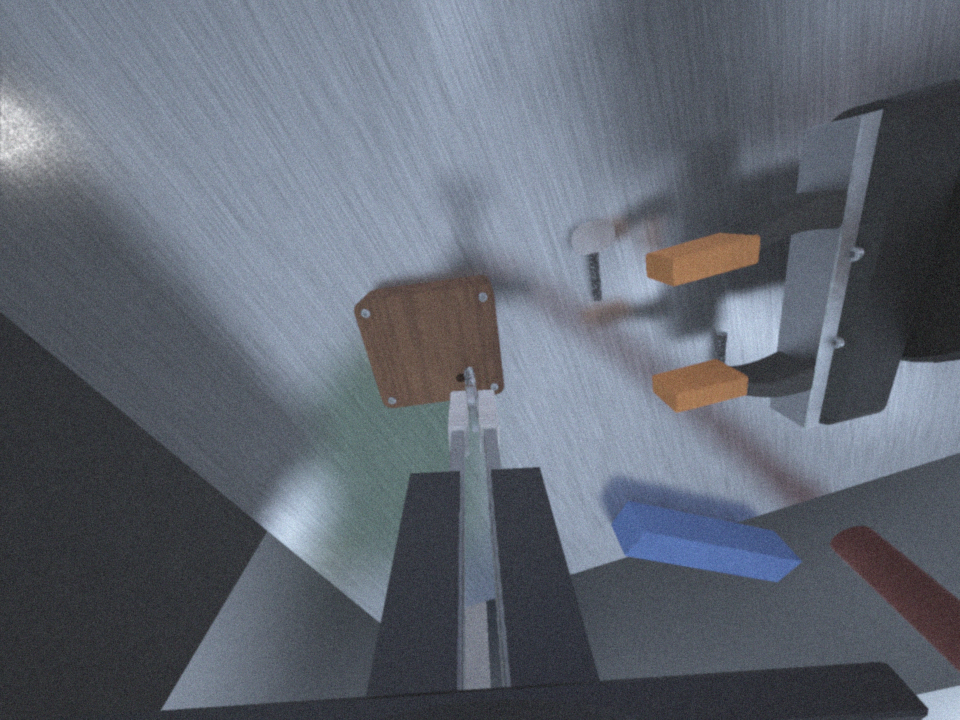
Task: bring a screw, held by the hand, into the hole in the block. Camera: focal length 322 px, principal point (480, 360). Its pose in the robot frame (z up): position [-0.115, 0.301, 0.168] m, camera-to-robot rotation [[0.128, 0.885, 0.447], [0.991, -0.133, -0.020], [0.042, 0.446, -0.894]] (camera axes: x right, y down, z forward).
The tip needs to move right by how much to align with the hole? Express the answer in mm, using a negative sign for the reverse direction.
-4.2

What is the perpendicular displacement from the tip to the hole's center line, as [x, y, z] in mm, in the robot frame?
[3.5, -4.8, 0.0]

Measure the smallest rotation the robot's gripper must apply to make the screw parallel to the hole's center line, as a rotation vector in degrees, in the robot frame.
[2, -1, 0]

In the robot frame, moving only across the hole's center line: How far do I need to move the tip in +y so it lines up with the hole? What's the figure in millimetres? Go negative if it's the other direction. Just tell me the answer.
-4.8

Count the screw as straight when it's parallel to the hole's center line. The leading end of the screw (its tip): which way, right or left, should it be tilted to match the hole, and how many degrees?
Right, 2°

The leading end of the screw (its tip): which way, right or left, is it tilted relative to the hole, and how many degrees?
Left, 2°

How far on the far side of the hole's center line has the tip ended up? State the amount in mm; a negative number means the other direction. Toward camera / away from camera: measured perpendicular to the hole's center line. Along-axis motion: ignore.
-4.2

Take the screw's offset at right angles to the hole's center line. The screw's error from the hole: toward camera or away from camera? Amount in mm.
Toward camera, 4.2 mm.
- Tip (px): (469, 371)
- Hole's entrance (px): (461, 377)
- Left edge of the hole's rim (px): (455, 377)
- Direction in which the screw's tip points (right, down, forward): [-0.08, -0.45, 0.89]
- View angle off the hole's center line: 30°
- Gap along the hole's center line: 0.2 mm
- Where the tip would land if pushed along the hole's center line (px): (469, 370)
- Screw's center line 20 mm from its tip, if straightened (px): (469, 391)
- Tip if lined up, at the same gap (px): (461, 378)
